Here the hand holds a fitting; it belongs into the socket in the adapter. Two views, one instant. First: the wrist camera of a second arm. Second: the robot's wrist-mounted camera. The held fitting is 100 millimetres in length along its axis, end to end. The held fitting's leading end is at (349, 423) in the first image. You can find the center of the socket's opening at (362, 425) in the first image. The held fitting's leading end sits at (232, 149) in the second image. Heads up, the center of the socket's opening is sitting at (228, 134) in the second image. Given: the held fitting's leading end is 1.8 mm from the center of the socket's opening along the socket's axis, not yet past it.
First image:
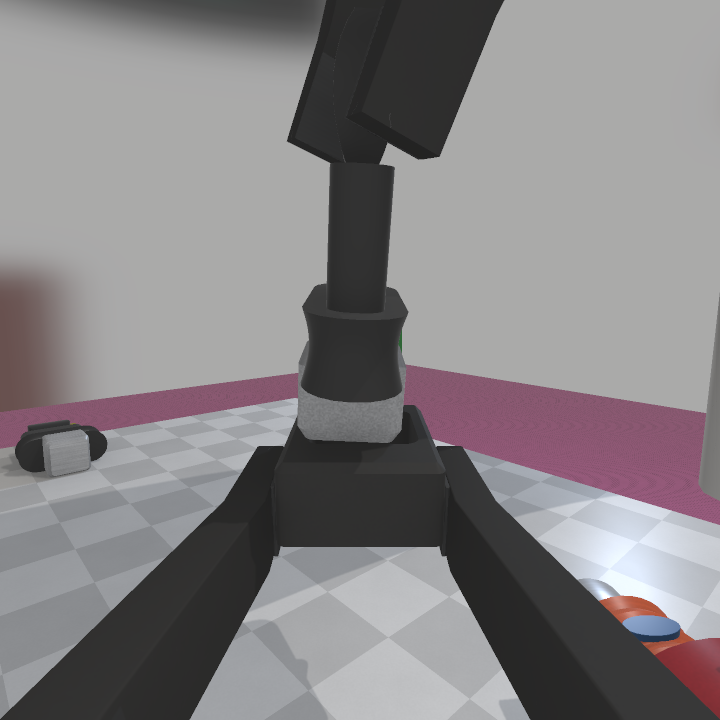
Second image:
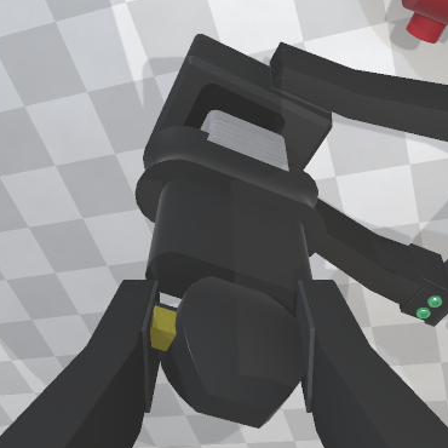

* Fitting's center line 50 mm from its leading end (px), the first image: (358, 243)
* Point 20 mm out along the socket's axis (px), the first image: (362, 358)
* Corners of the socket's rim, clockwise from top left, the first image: (315, 410), (408, 410), (420, 444), (304, 444)
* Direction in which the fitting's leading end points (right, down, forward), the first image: [-0.05, 0.96, 0.28]
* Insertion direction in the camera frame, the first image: [0.00, 0.98, 0.19]
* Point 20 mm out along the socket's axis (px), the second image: (221, 167)
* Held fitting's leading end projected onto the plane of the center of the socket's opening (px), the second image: (232, 146)
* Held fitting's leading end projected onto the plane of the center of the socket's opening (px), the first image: (349, 429)
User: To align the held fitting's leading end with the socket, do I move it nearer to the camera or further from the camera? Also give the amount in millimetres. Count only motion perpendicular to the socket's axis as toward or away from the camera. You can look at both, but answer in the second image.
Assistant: Nearer, 4.4 mm
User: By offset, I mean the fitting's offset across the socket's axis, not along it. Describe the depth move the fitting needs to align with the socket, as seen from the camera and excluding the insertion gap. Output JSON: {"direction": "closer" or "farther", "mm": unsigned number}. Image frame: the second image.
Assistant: {"direction": "closer", "mm": 4.4}
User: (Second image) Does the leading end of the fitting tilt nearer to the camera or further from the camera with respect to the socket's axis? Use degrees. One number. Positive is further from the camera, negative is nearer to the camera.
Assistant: 1
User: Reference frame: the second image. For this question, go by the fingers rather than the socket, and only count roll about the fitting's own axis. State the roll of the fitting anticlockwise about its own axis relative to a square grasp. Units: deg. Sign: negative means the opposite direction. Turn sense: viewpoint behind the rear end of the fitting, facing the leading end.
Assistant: -24
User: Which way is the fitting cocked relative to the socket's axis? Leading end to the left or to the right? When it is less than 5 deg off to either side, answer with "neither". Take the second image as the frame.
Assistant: Left
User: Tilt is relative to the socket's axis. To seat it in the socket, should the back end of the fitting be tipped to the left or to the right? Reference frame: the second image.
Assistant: left
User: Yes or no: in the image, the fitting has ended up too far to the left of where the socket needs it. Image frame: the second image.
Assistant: No
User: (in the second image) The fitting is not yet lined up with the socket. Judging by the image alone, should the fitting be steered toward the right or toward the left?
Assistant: Toward the left
